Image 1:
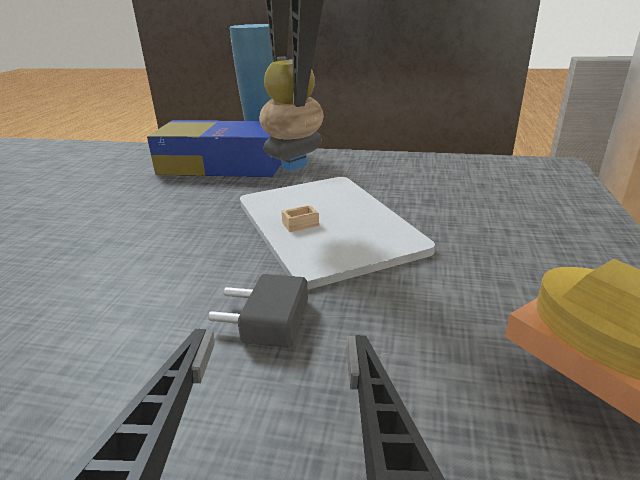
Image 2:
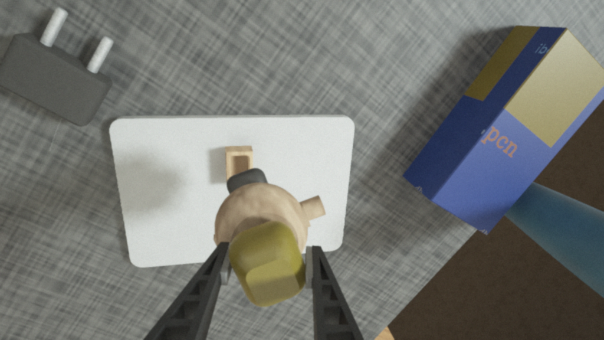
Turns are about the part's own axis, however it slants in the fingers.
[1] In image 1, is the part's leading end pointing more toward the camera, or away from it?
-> Away

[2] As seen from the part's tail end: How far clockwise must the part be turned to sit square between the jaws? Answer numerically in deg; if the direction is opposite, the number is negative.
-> 19.6
